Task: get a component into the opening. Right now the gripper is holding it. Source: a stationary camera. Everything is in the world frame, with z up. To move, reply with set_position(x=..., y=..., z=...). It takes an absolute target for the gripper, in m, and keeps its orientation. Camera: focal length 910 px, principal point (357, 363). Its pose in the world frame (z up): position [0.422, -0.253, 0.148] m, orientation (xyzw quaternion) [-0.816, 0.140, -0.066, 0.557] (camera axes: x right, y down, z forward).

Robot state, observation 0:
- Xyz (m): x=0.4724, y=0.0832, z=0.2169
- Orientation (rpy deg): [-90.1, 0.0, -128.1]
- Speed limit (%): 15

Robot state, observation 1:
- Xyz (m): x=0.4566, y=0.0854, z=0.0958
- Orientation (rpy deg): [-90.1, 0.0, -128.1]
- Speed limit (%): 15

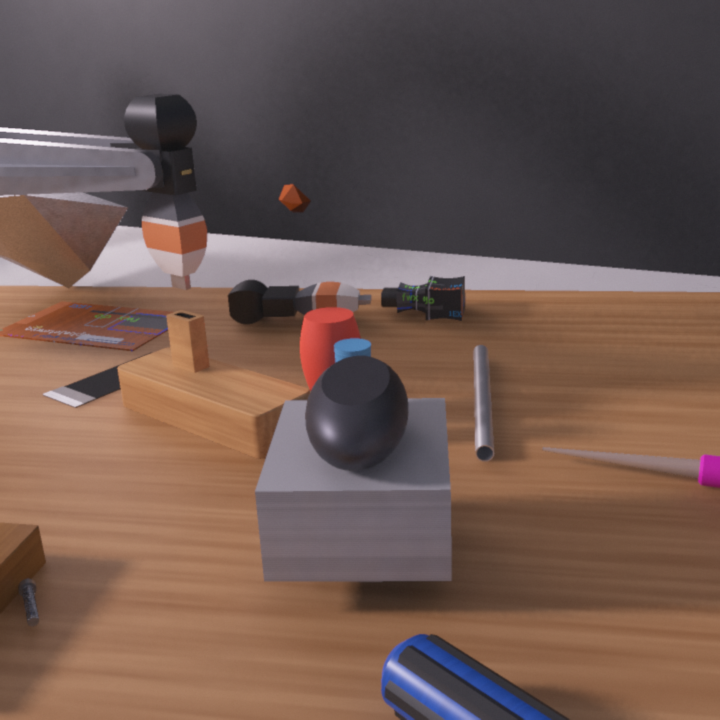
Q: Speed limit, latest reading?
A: 15%
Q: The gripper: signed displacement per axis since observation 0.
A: x=-0.0158, y=0.0022, z=-0.1211
